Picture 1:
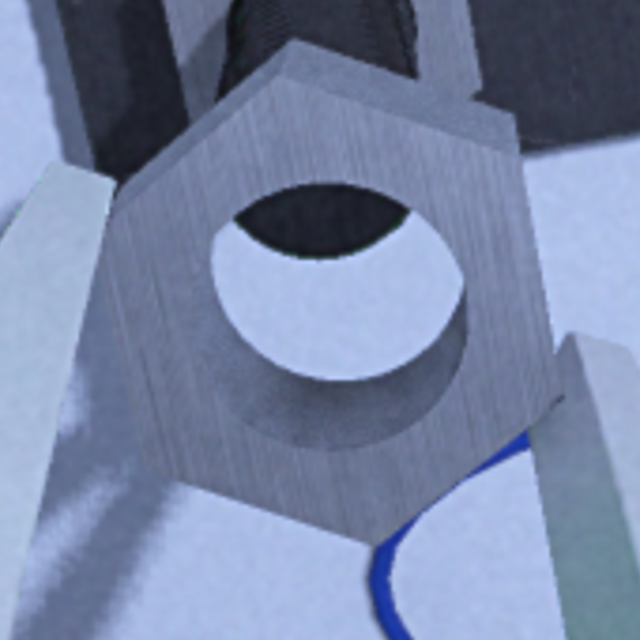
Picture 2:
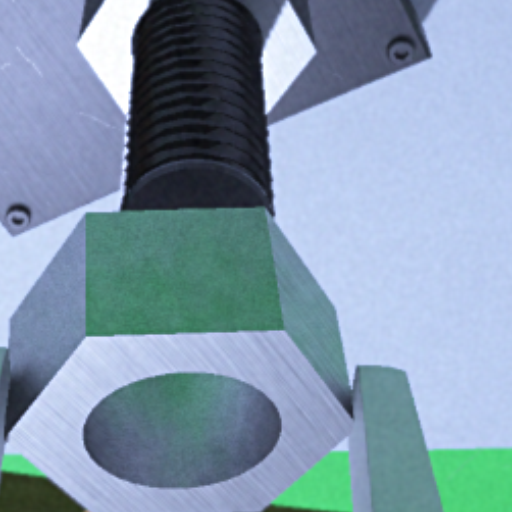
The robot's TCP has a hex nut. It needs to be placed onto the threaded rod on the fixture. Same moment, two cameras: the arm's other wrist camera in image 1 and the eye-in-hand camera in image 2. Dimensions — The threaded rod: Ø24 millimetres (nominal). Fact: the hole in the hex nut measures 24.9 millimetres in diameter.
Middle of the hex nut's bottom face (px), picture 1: (338, 259)
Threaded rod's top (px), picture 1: (317, 161)
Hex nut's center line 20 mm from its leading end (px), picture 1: (328, 317)
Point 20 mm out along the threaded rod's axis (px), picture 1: (315, 226)
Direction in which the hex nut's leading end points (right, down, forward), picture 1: [0.06, -0.22, 0.97]
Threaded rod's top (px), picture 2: (196, 226)
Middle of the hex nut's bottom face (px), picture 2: (173, 311)
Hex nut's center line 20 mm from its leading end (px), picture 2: (182, 431)
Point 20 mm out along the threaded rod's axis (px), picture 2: (195, 318)
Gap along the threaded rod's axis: 21.0 mm
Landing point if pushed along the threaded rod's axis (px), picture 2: (176, 214)
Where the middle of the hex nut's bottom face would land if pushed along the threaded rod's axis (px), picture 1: (338, 188)

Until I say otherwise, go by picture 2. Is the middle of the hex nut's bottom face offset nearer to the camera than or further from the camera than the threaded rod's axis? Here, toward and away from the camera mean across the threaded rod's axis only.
Nearer

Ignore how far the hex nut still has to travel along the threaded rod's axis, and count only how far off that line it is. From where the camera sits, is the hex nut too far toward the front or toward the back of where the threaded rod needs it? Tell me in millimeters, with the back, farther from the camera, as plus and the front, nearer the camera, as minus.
-2.2 mm

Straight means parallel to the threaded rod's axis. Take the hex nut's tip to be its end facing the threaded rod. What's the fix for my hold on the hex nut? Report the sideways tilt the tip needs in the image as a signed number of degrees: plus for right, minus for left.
4°

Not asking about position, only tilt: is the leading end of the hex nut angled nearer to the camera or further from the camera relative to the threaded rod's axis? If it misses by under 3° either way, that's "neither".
Nearer

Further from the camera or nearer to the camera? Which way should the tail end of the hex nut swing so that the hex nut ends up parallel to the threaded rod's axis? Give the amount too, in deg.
Nearer, 5°

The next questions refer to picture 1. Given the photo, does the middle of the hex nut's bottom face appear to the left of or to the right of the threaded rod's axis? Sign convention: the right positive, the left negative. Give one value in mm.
2.3

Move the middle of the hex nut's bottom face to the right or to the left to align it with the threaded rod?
Left
